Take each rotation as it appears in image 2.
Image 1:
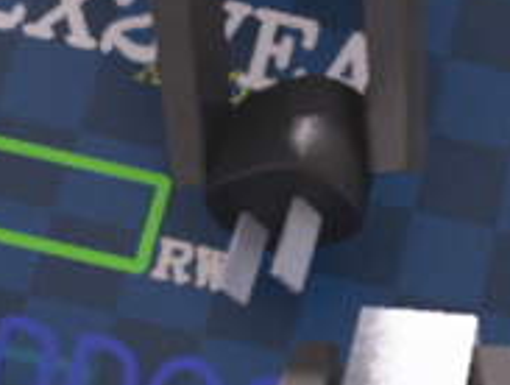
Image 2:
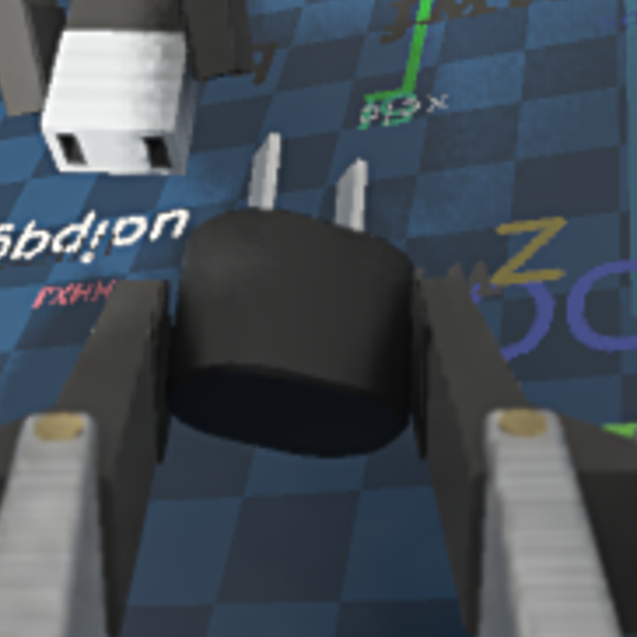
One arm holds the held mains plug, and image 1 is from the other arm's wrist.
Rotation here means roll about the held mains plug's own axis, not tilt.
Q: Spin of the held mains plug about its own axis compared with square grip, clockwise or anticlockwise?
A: Clockwise
